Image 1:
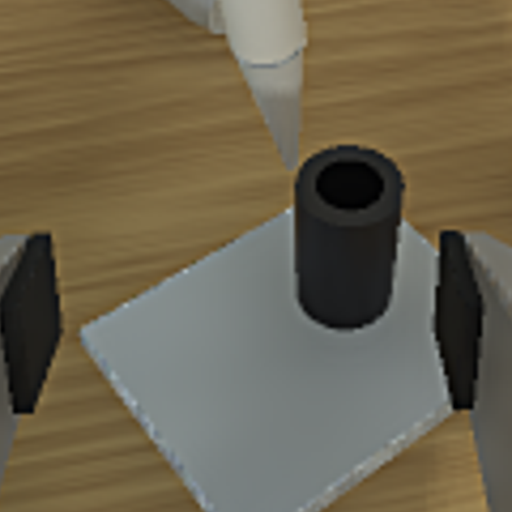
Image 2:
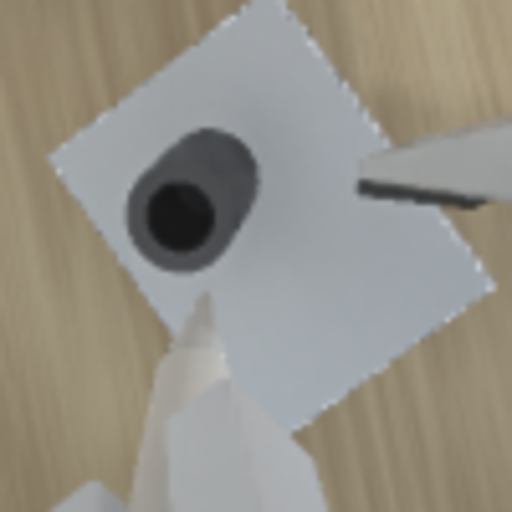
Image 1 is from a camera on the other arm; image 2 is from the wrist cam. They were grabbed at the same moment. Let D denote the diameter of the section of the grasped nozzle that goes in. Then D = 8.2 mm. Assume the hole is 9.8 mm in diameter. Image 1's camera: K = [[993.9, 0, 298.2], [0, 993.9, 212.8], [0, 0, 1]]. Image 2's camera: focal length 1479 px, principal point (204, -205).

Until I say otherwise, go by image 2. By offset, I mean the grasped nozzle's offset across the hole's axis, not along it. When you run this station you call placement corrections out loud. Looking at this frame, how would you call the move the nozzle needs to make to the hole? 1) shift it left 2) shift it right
1
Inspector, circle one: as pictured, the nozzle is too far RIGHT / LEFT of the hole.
Right
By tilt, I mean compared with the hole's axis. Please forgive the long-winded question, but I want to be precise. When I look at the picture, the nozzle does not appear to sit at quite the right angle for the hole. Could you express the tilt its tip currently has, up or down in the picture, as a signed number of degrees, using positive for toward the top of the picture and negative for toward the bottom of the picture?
+6.3°
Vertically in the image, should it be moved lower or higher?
Higher
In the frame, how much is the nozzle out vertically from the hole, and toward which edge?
8 mm, toward the bottom edge
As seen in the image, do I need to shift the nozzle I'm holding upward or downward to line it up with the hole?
upward
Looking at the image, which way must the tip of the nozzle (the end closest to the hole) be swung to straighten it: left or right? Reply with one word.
right
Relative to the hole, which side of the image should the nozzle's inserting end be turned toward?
Right
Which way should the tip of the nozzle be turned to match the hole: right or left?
Right
